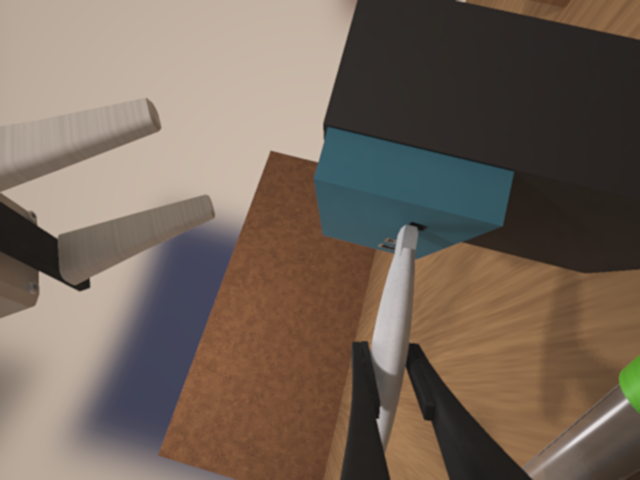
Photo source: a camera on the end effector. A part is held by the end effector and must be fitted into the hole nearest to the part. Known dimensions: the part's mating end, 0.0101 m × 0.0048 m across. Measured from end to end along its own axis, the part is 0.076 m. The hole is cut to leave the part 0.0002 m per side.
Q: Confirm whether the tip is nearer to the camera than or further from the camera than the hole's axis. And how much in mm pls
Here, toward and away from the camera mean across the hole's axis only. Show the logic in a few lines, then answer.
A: Tip at (409, 227), hole at (417, 226)
Gap along the axis ≈ 0.3 mm
Pushed straight in, it lands at (409, 226)
Its miss has a component of 1.5 px further from the camera
Scale that way ≈ 0.65 px/mm
Offset = 1.5 / 0.65 = 2.3 mm
Answer: 2.3 mm further
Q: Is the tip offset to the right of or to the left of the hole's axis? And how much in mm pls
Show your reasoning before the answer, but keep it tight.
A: Tip at (409, 227), hole at (417, 226)
Gap along the axis ≈ 0.3 mm
Pushed straight in, it lands at (409, 226)
Its miss has a component of 7.5 px to the left
Scale that way ≈ 3.12 px/mm
Offset = 7.5 / 3.12 = 2.4 mm
Answer: 2.4 mm left
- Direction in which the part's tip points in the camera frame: [0.19, -0.97, 0.13]
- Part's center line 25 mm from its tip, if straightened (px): (391, 301)
